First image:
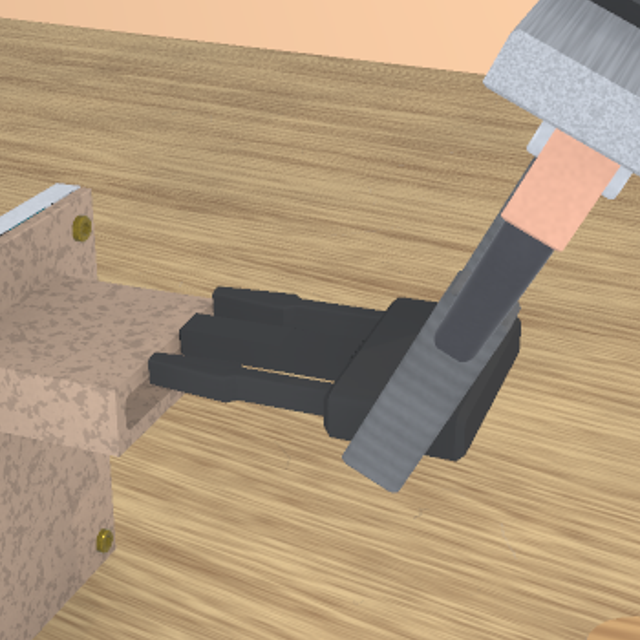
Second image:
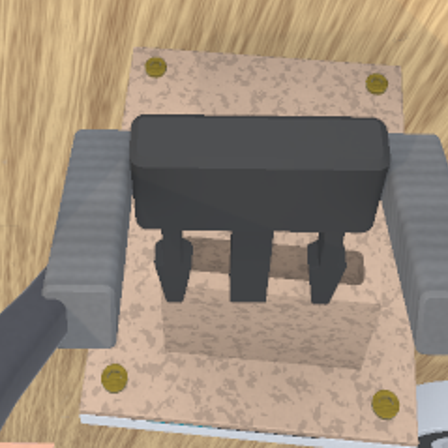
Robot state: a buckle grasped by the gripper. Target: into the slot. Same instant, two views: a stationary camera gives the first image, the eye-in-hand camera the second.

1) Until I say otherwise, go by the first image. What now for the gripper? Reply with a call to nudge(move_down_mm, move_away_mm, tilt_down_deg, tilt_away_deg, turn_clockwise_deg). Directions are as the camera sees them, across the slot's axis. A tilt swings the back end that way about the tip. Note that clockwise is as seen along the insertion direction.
nudge(6.6, -0.6, 0, 0, 4)
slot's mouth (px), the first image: (170, 373)
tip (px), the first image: (186, 333)
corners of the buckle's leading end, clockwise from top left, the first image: (219, 284), (221, 309), (150, 385), (147, 359)
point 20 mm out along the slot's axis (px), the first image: (292, 395)
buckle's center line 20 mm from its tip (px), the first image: (307, 353)
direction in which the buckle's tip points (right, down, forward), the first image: [-0.90, -0.15, 0.42]
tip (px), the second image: (247, 289)
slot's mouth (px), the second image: (271, 260)
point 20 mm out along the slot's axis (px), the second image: (278, 204)
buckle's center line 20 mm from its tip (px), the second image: (251, 234)
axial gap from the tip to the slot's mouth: 1.1 mm
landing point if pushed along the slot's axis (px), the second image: (247, 292)
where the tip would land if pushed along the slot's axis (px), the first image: (179, 332)
